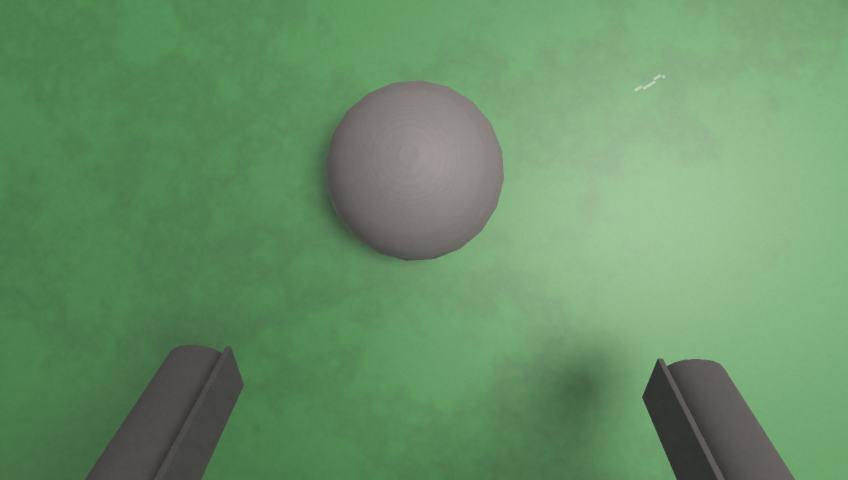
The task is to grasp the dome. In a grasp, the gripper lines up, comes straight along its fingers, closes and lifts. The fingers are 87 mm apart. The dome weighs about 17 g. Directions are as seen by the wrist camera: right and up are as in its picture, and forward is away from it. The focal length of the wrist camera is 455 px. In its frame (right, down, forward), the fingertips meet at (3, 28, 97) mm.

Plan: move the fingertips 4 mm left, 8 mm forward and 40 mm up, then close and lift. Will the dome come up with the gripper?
No.

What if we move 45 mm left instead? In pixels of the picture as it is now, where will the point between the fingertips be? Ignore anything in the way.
(229, 371)

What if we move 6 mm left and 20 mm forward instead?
(412, 349)

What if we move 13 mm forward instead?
(437, 355)

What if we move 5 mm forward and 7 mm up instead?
(439, 331)
